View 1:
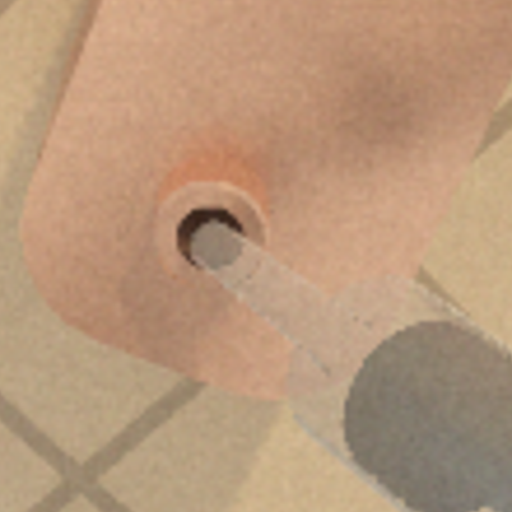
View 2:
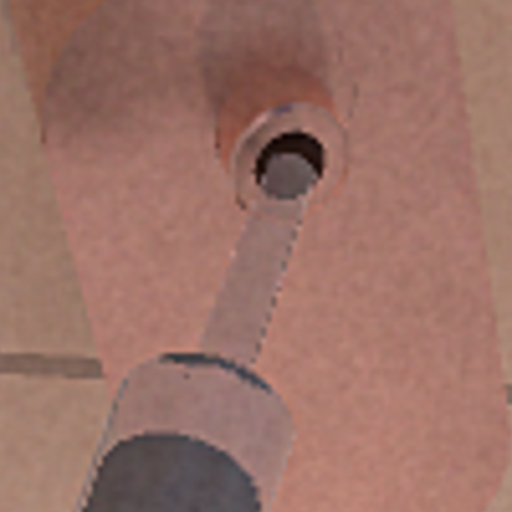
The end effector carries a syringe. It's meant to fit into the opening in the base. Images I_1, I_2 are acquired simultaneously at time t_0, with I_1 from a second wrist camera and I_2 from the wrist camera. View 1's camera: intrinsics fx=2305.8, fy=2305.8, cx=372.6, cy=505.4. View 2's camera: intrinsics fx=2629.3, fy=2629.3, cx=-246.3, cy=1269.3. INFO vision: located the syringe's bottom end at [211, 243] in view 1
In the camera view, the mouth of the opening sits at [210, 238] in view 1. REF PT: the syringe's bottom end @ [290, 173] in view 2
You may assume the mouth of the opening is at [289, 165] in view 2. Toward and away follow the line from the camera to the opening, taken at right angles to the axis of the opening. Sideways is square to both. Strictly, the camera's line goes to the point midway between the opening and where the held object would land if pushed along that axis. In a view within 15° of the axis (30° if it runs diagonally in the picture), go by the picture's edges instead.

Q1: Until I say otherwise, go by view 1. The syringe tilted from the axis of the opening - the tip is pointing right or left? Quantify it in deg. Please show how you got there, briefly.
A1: Tip at [211, 243]
30 mm back along its center line: [412, 397]
If it were straight, that would be at [195, 415]
The difference has a component of 216.6 px right
At about 14.96 px/mm, that's 216.6 / 14.96 = 14.5 mm
Its rear end leans asin(14.5 / 30) = 29° that way, so its tip points left
=> 29° left
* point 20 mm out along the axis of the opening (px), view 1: [200, 345]
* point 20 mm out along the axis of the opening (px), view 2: [340, 302]
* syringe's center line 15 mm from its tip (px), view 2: [237, 323]
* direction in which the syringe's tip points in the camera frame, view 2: [0.33, -0.88, 0.35]
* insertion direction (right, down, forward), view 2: [-0.05, -0.76, 0.65]
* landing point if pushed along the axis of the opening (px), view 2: [288, 166]
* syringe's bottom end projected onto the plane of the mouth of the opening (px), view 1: [211, 238]
